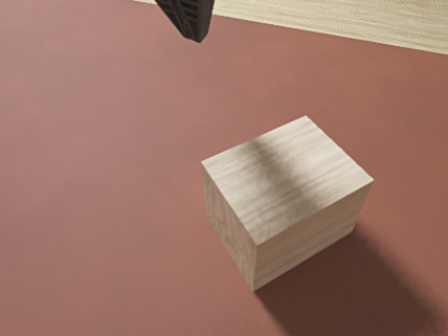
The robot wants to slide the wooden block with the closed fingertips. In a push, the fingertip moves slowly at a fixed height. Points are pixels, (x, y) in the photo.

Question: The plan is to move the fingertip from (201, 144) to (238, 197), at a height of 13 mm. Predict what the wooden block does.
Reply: It slides, and turns counterclockwise by about 35° (seen from above).
